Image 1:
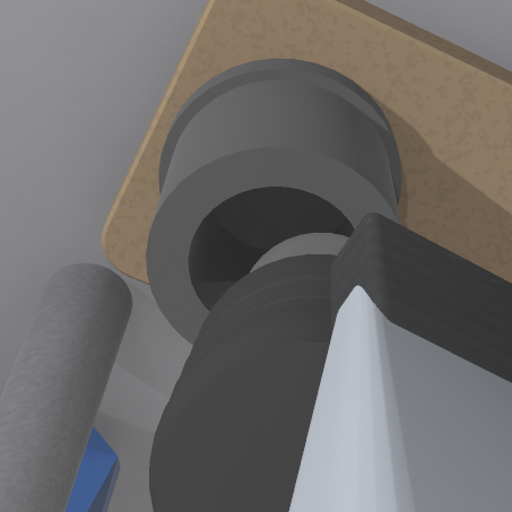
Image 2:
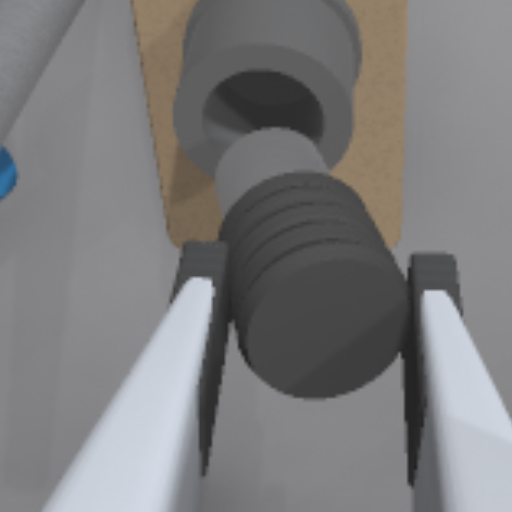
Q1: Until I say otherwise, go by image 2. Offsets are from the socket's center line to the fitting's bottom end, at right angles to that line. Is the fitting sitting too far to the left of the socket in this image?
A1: No

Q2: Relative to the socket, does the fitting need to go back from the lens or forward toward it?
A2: Forward toward the lens, 6 mm.

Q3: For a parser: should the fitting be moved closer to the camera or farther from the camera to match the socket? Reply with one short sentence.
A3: It should be moved closer to the camera.

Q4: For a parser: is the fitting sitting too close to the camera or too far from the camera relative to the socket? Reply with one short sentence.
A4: It is too far from the camera.

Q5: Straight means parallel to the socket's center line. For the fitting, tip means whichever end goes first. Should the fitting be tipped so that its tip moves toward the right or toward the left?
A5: Its tip should move toward the right.

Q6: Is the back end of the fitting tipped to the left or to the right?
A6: right

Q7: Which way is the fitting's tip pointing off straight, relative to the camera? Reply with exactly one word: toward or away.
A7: away

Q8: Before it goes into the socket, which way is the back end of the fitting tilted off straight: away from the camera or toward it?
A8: The back end is tilted 12° toward the camera.
